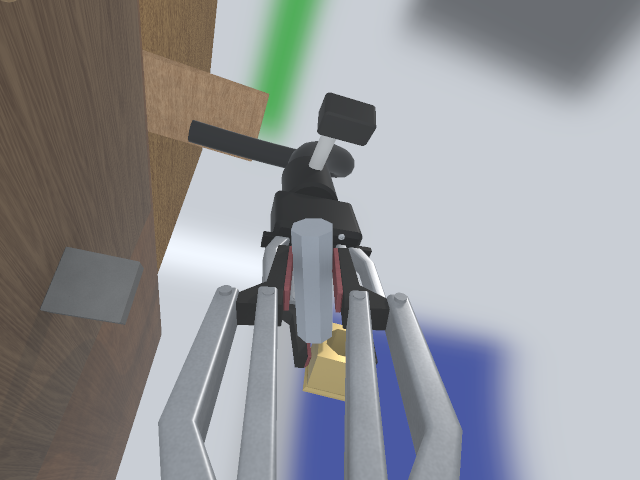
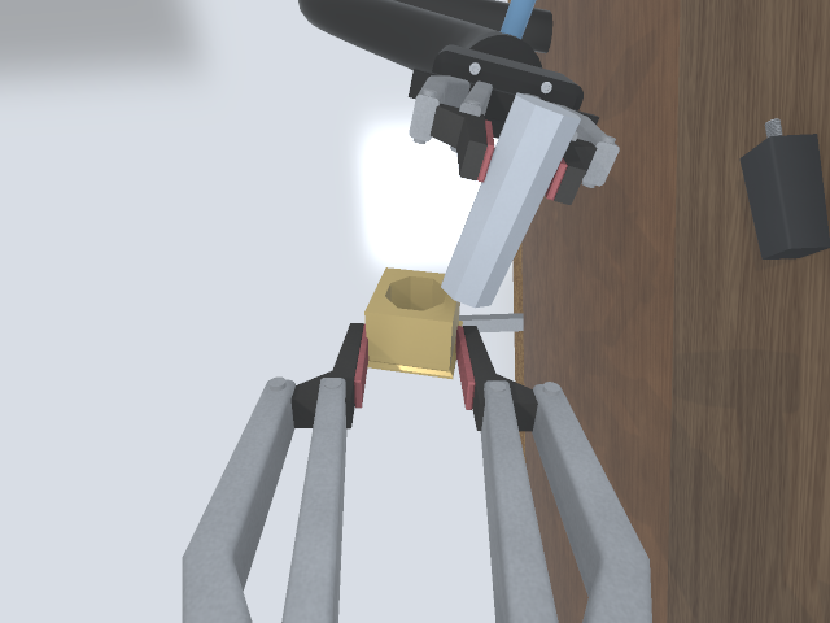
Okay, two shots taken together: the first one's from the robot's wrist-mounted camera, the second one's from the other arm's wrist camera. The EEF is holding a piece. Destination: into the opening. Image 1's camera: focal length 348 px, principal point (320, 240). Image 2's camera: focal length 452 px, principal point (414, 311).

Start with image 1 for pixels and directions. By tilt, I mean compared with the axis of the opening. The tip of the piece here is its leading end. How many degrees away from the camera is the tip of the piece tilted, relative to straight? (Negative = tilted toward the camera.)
8°
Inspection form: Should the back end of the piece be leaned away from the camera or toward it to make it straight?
The back end should be leaned 8° away from the camera.
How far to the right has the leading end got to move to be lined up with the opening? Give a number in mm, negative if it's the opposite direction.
16.7
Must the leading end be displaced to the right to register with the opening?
yes
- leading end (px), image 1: (315, 330)
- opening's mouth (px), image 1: (345, 343)
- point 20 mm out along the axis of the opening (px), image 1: (357, 312)
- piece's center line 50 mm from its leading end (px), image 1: (312, 245)
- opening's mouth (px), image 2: (416, 292)
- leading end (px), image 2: (467, 290)
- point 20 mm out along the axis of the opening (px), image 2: (416, 239)
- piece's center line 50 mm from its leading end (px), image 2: (532, 141)
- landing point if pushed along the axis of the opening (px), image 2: (466, 297)
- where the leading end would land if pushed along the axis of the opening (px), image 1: (313, 335)
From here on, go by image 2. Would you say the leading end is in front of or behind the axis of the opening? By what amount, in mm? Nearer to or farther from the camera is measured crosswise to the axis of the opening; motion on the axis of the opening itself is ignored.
in front, 1.9 mm
